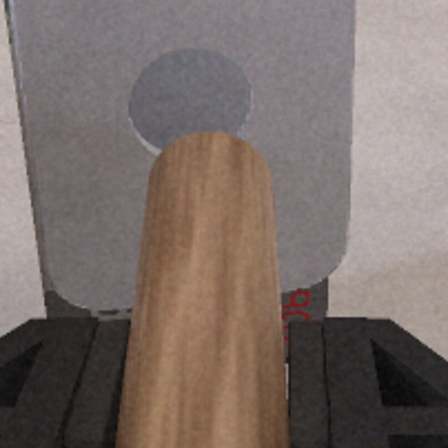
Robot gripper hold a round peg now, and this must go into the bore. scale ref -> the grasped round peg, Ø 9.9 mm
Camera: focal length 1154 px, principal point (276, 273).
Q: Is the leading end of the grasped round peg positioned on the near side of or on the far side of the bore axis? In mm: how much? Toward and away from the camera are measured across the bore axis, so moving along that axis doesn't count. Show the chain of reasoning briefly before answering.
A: Tip at (210, 184), bore at (191, 107)
Gap along the axis ≈ 11.7 mm
Pushed straight in, it lands at (193, 124)
Its miss has a component of 16.8 px to the far side
Scale that way ≈ 10.43 px/mm
Offset = 16.8 / 10.43 = 1.6 mm
Final answer: 1.6 mm to the far side
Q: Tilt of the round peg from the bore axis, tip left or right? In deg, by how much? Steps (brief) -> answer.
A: Tip at (210, 184)
30 mm back along its center line: (204, 427)
If it were straight, that would be at (279, 416)
The difference has a component of 75.2 px left
At about 17.18 px/mm, that's 75.2 / 17.18 = 4.4 mm
Its rear end leans asin(4.4 / 30) = 8° that way, so its tip points right
Final answer: 8° right
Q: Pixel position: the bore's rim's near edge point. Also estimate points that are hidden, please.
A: (174, 50)
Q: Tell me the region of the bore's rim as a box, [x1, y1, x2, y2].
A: [129, 47, 253, 164]
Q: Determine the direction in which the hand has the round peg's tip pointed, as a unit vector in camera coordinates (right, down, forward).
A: [-0.04, -0.54, 0.84]
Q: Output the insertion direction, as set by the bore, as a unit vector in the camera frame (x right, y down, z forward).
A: [-0.18, -0.52, 0.84]
